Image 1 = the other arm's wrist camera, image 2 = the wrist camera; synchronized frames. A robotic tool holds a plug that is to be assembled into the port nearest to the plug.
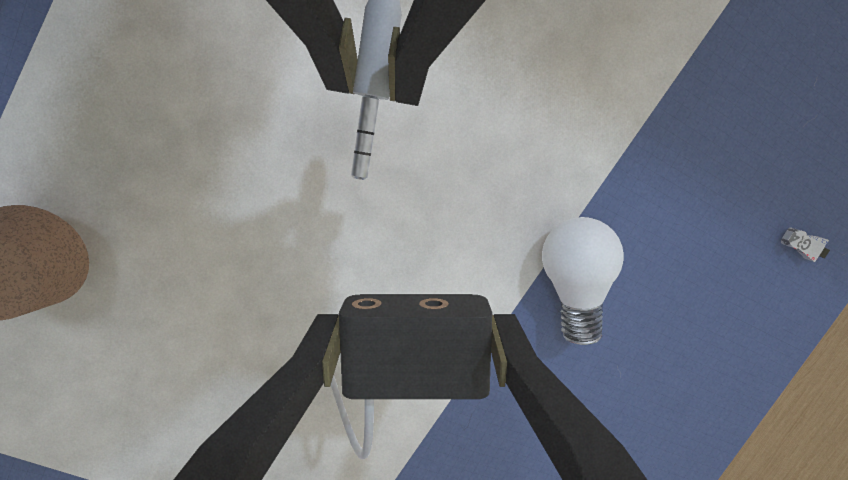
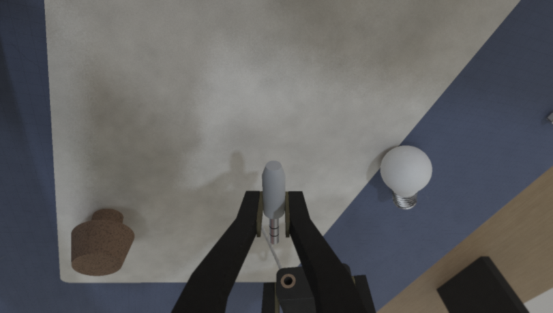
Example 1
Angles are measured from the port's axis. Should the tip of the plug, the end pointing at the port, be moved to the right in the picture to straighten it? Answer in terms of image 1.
Yes

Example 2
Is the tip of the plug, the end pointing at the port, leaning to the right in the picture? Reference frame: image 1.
No

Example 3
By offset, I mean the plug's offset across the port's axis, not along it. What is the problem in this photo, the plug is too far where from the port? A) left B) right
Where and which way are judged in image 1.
A

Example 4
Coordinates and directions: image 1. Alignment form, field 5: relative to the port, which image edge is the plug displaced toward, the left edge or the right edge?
Left edge

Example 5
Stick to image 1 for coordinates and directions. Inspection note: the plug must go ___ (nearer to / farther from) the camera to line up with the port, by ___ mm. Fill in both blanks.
Nearer to, 4.1 mm

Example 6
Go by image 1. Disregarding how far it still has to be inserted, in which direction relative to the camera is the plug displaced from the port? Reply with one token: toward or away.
away
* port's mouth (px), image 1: [366, 303]
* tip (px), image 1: [358, 178]
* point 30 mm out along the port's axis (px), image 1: [364, 227]
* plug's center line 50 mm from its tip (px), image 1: [379, 38]
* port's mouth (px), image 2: [288, 280]
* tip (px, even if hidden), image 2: [274, 241]
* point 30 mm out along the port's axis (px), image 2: [281, 260]
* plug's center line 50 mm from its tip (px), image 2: [273, 187]
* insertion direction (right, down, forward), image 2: [0.17, 0.74, 0.65]
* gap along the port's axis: 47.4 mm
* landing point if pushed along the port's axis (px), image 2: [285, 276]
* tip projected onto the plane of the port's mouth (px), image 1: [362, 300]

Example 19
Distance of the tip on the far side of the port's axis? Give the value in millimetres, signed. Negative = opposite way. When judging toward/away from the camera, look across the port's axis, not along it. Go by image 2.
+4.3

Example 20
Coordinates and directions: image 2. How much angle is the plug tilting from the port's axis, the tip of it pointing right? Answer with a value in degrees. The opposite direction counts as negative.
-10

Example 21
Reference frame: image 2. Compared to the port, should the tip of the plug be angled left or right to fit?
Right.
